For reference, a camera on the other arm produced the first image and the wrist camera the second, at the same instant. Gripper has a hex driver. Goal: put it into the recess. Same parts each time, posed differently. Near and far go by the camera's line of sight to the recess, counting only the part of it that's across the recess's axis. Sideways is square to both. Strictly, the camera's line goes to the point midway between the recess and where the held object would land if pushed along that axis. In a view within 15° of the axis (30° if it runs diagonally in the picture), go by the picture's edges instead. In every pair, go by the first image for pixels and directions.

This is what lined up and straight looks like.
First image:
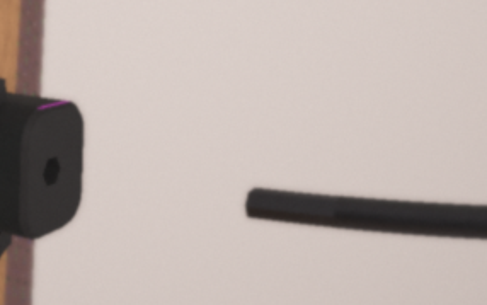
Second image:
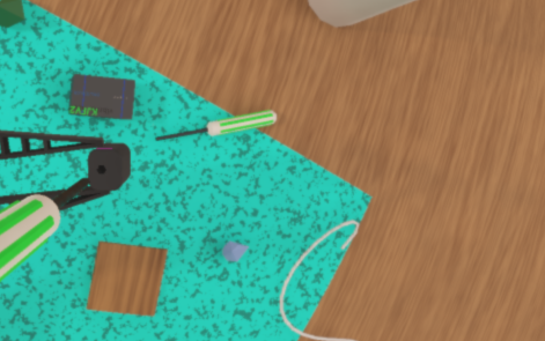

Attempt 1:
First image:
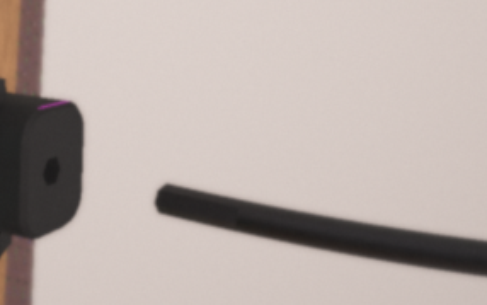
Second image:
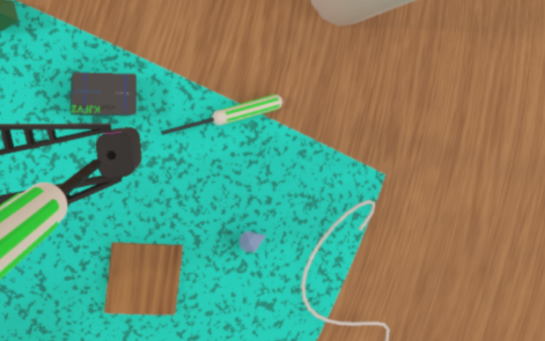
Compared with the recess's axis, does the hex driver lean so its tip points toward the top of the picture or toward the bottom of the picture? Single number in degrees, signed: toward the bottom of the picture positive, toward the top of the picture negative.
-4
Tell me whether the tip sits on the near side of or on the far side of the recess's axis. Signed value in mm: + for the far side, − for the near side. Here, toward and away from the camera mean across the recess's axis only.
-1.8
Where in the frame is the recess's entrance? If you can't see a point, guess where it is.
[51, 171]
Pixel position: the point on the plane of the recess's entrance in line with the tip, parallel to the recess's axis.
[42, 177]

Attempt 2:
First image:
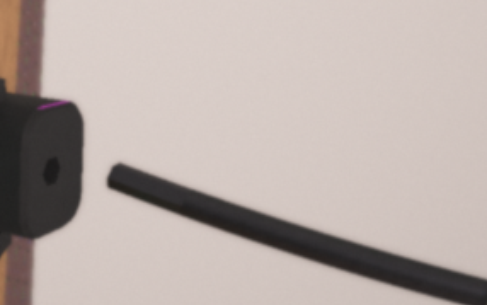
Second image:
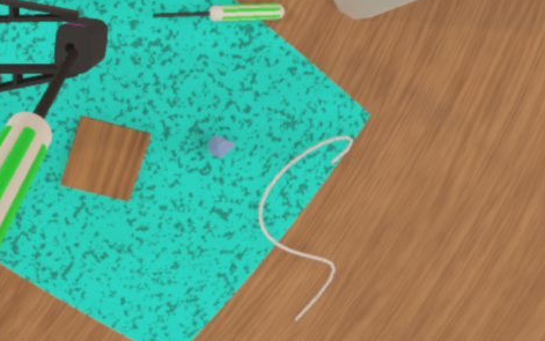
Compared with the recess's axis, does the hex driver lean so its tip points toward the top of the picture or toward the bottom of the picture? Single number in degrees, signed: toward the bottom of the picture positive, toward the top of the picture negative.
-11
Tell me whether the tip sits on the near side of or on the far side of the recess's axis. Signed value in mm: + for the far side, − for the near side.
+3.3
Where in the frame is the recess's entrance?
[51, 171]
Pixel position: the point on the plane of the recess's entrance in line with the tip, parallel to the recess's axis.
[66, 166]

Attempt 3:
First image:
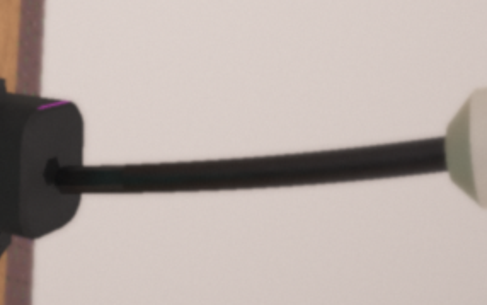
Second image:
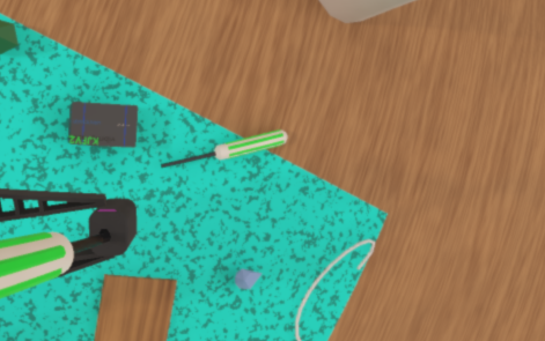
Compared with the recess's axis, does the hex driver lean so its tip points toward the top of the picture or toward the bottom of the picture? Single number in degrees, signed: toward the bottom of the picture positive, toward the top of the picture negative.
+9
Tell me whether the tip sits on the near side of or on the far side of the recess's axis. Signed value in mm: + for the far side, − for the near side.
+1.3
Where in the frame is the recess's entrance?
[51, 171]
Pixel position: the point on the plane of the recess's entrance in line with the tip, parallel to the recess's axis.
[55, 178]
